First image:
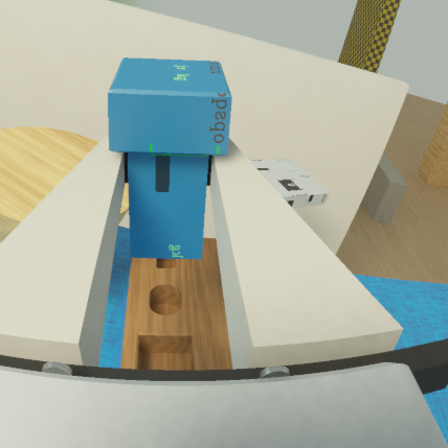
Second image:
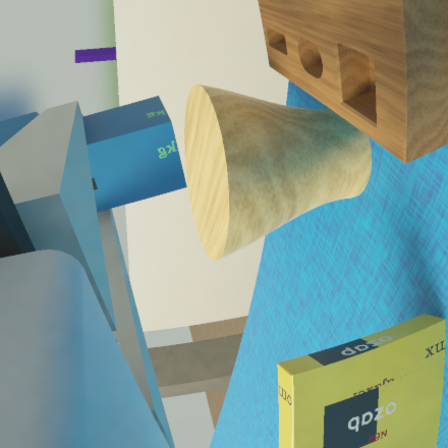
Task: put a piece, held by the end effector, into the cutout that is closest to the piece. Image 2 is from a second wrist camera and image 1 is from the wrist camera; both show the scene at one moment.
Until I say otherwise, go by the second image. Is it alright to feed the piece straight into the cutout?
Yes. It's lined up and straight, so push it straight in.
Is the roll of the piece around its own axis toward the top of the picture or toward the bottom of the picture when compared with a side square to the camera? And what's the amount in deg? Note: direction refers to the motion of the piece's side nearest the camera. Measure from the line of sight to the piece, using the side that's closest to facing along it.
27 deg down
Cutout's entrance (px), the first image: (165, 354)
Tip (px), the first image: (166, 237)
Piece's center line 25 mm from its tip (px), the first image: (167, 181)
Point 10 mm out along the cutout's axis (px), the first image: (165, 341)
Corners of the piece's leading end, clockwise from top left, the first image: (135, 217), (198, 218), (201, 259), (130, 257)
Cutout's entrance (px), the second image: (355, 82)
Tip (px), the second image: (172, 139)
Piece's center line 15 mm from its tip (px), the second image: (130, 151)
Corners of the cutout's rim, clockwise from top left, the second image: (335, 43), (372, 59), (375, 125), (340, 102)
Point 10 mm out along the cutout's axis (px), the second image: (333, 90)
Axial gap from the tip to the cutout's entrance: 74 mm
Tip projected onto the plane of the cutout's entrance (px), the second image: (355, 82)
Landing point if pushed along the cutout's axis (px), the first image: (165, 354)
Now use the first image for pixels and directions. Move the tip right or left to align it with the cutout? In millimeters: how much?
0 mm
